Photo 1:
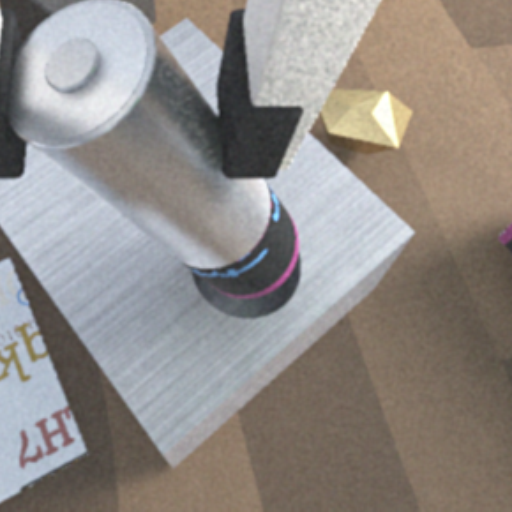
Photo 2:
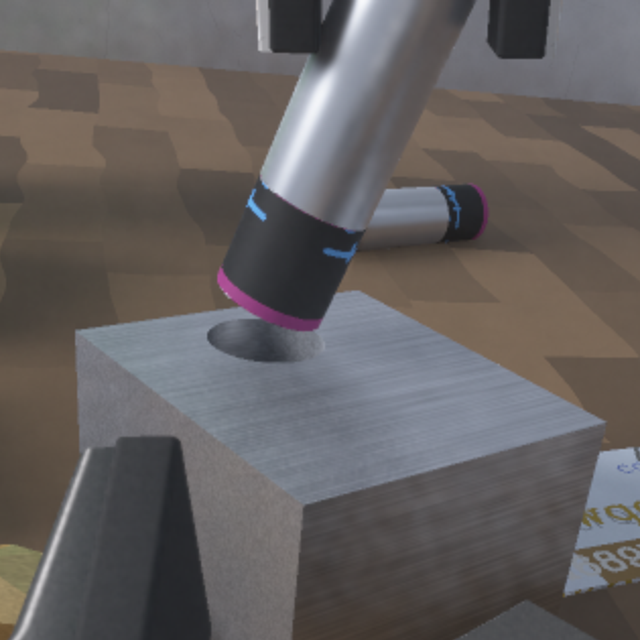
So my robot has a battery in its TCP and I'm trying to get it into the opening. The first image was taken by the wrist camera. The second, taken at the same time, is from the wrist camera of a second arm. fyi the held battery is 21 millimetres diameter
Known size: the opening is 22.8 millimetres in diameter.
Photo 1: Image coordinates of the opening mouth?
[245, 262]
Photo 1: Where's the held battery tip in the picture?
[246, 245]
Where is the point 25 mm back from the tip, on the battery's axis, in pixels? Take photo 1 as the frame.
[203, 200]
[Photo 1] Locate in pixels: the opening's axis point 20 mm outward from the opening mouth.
[250, 228]
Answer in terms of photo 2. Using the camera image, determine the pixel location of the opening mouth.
[266, 339]
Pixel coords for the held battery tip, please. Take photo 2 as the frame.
[268, 302]
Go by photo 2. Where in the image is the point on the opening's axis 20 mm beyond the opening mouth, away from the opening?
[273, 234]
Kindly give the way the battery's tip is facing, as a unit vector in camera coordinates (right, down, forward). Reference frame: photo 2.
[-0.44, 0.74, 0.51]
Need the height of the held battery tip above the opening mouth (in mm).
7.8 mm
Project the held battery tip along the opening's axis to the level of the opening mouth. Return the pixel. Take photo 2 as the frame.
[266, 341]
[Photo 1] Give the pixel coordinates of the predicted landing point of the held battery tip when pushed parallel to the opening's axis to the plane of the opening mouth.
[244, 257]
